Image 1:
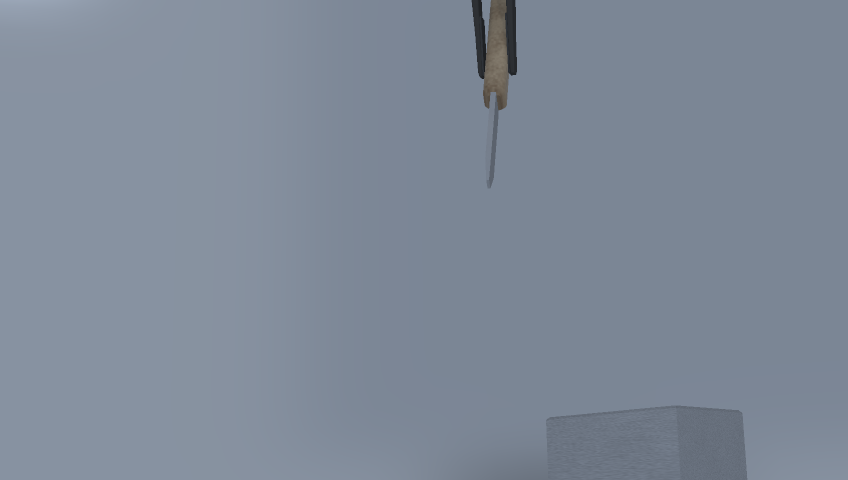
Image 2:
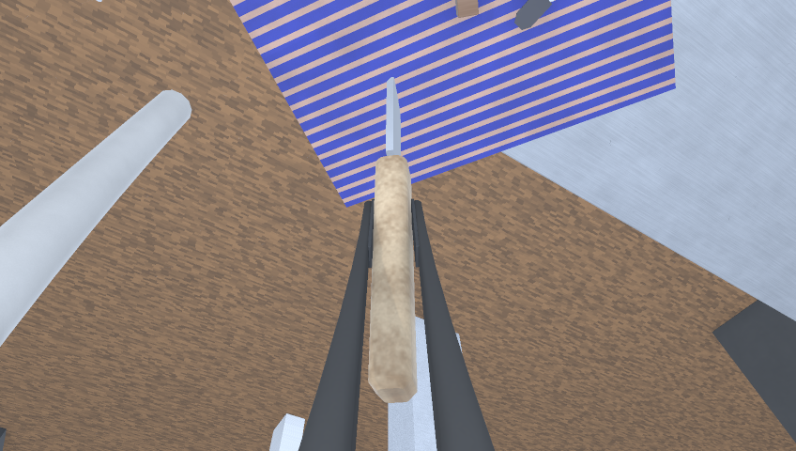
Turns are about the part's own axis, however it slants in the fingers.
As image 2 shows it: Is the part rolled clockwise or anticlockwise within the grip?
anticlockwise
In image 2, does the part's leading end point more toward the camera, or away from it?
away
